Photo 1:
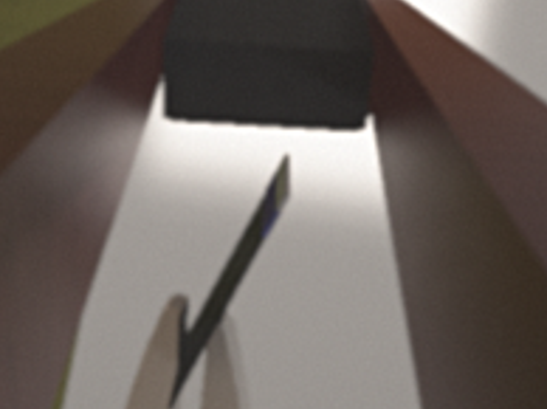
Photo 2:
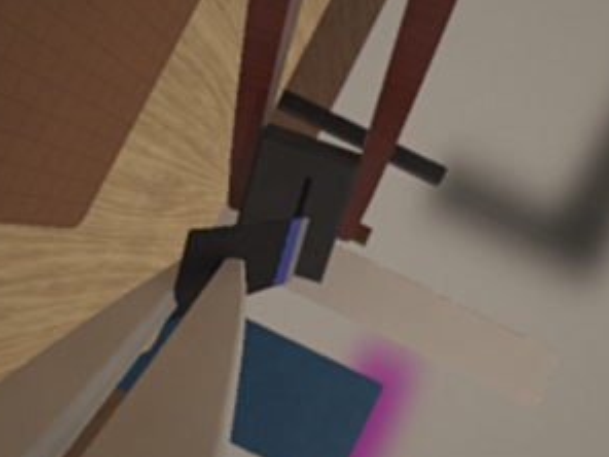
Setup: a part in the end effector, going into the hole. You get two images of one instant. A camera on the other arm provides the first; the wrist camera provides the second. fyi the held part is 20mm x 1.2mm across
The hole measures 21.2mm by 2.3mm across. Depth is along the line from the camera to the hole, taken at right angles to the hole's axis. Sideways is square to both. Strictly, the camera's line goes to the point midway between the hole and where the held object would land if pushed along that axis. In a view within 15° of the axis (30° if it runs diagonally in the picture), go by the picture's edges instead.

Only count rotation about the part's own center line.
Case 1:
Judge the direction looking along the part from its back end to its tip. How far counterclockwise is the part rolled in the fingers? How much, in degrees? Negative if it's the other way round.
-18
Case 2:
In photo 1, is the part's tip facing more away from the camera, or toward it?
toward
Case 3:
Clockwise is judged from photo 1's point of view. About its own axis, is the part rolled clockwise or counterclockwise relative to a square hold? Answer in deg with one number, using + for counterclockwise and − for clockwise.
18
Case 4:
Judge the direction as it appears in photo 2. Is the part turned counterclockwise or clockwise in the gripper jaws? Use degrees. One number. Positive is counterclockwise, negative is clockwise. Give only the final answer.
-18
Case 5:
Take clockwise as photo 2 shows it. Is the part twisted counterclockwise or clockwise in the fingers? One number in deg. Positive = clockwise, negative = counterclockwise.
18
